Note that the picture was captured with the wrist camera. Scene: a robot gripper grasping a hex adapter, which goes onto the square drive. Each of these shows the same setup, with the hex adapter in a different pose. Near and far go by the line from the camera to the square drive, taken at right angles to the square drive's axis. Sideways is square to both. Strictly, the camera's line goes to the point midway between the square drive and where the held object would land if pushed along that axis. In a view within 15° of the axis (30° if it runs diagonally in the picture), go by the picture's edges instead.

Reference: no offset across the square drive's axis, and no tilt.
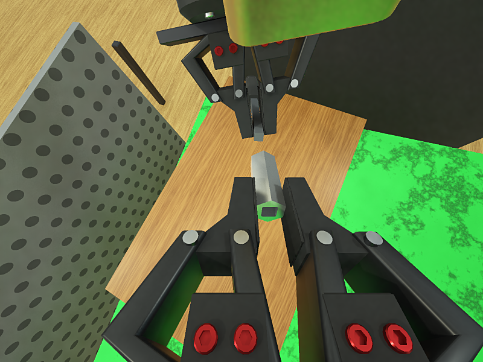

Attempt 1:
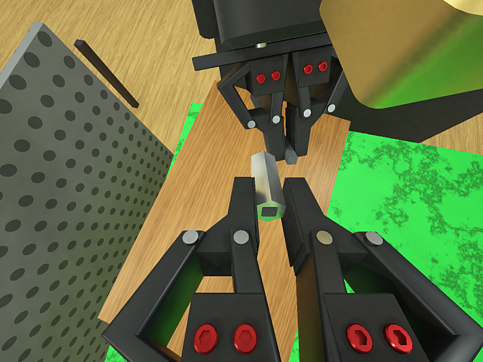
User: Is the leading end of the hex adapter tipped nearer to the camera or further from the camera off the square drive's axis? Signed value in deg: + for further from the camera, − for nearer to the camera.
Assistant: +4
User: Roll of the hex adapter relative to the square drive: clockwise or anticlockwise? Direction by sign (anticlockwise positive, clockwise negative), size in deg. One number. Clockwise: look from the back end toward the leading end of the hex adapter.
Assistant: +1
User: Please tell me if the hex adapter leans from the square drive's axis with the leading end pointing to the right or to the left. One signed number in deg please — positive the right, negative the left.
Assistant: +6
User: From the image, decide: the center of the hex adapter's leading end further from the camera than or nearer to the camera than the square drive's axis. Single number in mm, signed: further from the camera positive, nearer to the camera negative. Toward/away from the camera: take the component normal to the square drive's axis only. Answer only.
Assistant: -19.8
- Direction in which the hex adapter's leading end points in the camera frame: [0.00, -0.68, 0.74]
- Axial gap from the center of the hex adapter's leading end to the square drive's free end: 10.8 mm

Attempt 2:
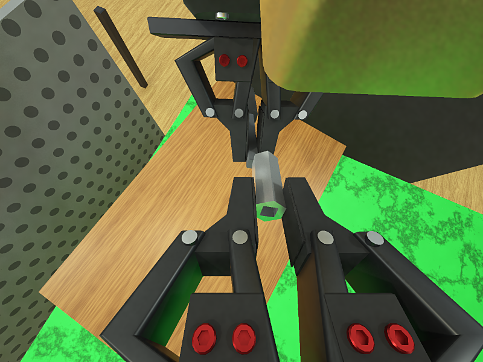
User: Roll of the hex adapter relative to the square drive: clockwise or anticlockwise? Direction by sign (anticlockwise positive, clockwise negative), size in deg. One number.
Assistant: +3
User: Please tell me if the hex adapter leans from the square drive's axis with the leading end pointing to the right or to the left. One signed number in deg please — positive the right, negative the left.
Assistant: +2
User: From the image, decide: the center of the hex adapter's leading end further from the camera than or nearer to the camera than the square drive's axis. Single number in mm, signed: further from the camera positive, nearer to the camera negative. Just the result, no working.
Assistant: -2.9
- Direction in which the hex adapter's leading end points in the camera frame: [0.04, -0.68, 0.73]
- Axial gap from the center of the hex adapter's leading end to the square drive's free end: 1.9 mm

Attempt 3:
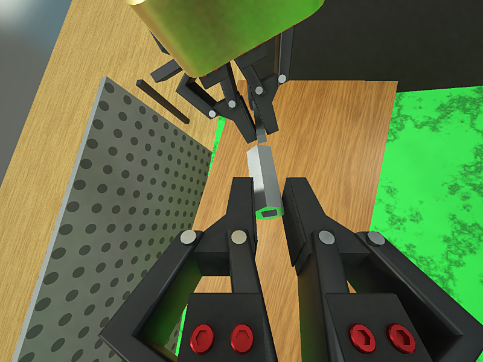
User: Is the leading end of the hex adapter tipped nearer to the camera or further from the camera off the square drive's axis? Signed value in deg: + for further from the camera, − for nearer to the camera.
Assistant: -13
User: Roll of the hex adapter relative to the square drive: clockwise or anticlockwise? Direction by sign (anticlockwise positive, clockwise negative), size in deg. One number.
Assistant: 0
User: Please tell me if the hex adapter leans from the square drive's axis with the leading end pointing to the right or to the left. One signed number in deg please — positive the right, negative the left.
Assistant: -1
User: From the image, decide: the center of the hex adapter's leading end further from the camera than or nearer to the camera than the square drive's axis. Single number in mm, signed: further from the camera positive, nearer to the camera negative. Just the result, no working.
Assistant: -8.5
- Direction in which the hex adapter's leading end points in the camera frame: [-0.06, -0.82, 0.58]
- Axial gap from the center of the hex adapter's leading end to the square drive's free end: 29.1 mm

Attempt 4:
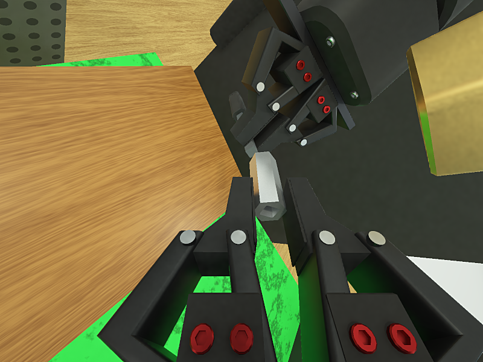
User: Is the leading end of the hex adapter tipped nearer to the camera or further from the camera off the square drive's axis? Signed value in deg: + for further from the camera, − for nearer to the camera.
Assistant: -3
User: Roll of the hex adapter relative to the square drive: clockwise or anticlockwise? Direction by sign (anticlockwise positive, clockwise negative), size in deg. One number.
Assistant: +34
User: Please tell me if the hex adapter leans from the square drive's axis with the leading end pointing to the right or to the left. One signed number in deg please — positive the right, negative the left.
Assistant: +7
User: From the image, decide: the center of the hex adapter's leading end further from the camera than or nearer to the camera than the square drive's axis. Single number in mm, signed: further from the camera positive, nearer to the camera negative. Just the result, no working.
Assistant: -0.5
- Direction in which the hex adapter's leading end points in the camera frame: [0.00, -0.68, 0.74]
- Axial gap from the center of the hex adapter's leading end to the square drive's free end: 14.2 mm

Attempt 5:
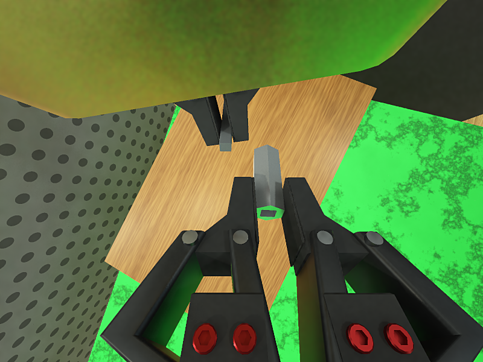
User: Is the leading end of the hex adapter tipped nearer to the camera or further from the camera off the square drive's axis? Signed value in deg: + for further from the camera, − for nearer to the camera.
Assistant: 0
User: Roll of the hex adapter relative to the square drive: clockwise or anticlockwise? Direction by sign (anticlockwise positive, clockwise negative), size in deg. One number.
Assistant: 0
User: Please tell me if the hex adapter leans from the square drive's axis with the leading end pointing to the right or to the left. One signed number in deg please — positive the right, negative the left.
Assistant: +2
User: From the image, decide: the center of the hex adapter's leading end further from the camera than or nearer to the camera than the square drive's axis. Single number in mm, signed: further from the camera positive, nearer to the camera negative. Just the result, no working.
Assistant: +4.7
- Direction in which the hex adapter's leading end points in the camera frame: [0.04, -0.81, 0.59]
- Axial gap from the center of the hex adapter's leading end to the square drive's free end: 1.0 mm

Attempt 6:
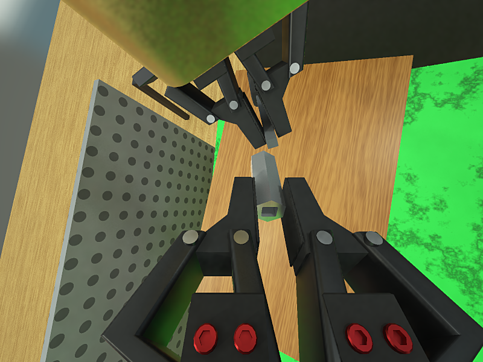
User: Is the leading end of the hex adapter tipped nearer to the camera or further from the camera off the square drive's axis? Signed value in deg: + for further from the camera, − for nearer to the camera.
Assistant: +3
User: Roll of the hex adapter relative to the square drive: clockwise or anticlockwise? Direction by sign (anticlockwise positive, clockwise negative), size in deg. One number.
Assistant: -21
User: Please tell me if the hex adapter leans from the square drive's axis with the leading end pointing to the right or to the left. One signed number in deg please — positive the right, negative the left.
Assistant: +1
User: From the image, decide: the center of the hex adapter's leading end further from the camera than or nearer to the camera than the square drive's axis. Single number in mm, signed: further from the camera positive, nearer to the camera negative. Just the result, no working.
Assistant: +4.6
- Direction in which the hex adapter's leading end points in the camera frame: [0.00, -0.68, 0.74]
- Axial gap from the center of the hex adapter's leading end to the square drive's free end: 8.2 mm

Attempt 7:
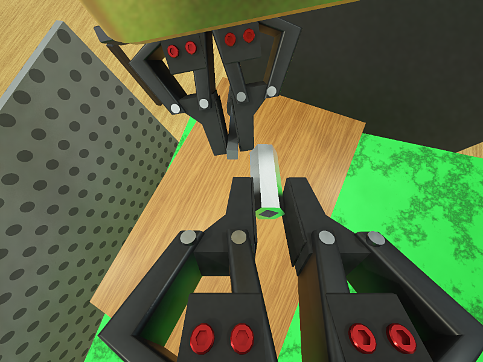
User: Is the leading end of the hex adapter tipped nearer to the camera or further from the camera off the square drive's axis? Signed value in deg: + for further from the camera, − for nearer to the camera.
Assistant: -14
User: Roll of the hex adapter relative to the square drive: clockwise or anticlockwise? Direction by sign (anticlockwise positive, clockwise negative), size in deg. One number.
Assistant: -30
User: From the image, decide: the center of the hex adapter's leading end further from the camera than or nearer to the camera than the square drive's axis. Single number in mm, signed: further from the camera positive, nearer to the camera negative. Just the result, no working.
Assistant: -2.0
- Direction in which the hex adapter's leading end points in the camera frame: [0.00, -0.83, 0.55]
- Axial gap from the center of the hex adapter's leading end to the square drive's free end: 1.7 mm
